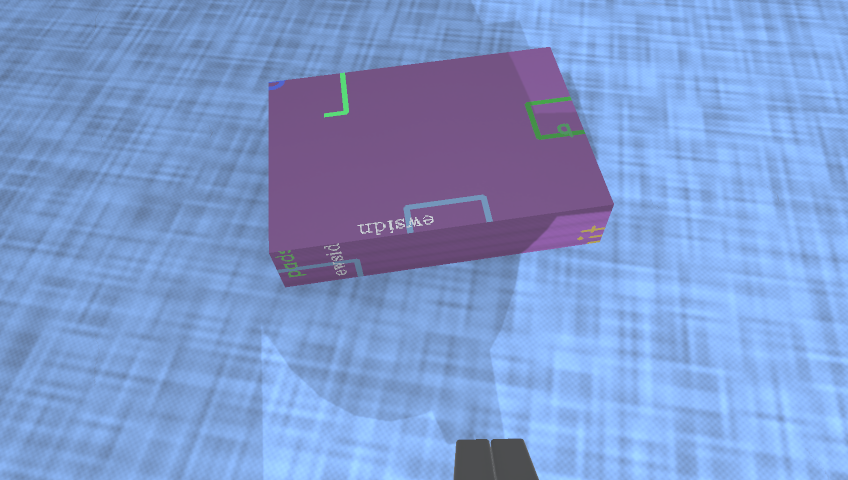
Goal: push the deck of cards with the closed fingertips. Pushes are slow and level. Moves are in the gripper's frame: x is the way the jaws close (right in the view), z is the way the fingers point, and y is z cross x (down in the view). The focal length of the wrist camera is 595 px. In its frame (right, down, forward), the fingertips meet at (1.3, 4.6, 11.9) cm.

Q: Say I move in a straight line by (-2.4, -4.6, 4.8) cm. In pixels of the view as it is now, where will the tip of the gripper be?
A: (380, 207)

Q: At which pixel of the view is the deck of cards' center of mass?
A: (426, 158)

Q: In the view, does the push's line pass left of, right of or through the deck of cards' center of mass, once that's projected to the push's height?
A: Left of it

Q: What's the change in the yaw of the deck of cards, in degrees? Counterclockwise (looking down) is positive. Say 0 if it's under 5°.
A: -14
